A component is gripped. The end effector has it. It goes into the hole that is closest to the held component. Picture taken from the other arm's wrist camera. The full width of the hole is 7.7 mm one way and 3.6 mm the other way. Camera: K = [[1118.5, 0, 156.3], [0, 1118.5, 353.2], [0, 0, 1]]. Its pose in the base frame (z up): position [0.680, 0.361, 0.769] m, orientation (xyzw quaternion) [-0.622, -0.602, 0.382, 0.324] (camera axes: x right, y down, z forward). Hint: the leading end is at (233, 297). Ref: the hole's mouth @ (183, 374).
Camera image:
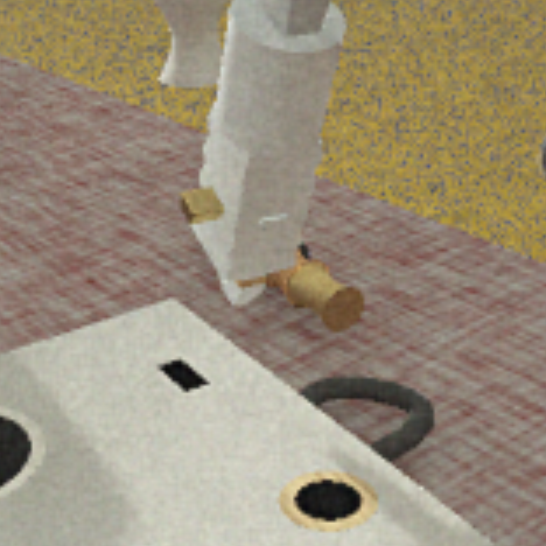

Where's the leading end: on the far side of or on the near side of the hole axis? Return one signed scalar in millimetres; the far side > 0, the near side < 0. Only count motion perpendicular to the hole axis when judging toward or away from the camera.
-1
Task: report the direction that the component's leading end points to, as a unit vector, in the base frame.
[-0.33, -0.17, -0.93]
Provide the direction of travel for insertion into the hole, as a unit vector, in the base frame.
[0.00, 0.00, -1.00]
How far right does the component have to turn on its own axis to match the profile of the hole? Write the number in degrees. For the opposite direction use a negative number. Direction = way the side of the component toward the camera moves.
6.3
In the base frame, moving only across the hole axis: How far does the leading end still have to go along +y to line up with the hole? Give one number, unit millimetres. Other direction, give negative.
-7
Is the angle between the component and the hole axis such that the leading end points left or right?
Left
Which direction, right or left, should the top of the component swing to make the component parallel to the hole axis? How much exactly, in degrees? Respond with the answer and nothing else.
Left, 9.4°
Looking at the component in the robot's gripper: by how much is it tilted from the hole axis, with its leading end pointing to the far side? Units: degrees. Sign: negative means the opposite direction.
19.4
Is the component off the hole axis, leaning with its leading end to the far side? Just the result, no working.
Yes
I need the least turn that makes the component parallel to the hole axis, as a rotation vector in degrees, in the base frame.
[10, -19, 0]
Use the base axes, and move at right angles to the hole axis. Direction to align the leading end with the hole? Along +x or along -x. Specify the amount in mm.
-x, 1 mm
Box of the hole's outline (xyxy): [156, 358, 210, 392]
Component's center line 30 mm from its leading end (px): (272, 94)
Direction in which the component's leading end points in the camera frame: [-0.08, 0.65, 0.76]
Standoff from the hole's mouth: 11 mm
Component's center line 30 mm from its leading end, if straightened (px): (219, 52)
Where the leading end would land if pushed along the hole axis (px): (237, 374)
